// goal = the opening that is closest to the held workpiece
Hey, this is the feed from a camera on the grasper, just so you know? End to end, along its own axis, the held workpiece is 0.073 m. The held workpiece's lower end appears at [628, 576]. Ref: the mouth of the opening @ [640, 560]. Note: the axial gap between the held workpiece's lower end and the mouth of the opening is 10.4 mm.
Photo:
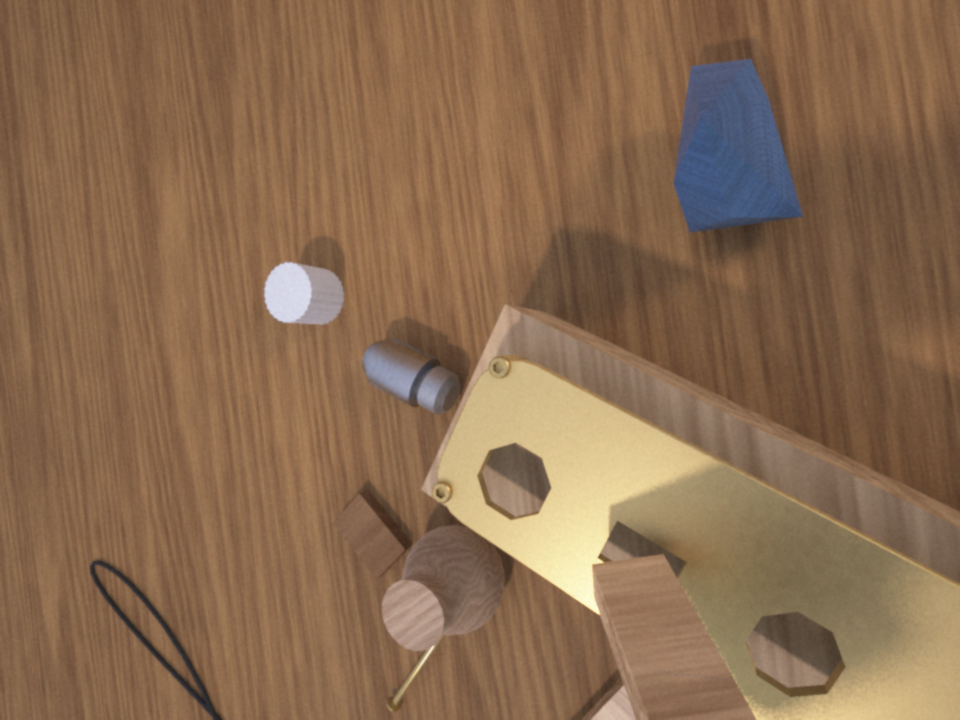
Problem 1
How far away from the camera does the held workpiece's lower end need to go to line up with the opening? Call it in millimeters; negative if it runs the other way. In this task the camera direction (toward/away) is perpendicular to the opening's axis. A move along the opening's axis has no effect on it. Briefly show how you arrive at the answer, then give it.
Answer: Tip at [628, 576], opening at [640, 560]
Gap along the axis ≈ 10.4 mm
Pushed straight in, it lands at [633, 561]
Its miss has a component of 3.7 px farther from the camera
Scale that way ≈ 3.59 px/mm
Offset = 3.7 / 3.59 = 1.0 mm
Answer: -1.0
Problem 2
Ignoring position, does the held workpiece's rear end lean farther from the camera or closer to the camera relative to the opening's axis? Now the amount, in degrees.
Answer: 10° farther
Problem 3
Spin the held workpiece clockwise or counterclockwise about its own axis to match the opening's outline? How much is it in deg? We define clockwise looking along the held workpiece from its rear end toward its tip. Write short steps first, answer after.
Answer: Across its tip, its midline runs from [592, 580] to [663, 571]
Matched to the opening, that would run from [596, 565] to [659, 585]
So it's rolled about 30° counterclockwise
Answer: 30° clockwise
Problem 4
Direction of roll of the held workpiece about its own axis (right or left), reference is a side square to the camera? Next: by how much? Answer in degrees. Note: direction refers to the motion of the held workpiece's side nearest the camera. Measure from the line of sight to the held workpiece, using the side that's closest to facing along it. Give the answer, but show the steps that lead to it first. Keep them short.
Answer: Across its tip, its midline runs from [592, 580] to [663, 571]
Square to the camera, that would run from [594, 589] to [661, 562]
So it's rolled about 17° right
Answer: 17° right
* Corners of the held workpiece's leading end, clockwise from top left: [591, 564], [663, 554], [663, 587], [593, 597]
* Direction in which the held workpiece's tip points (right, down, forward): [-0.06, -0.33, 0.94]
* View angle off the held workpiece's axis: 44°
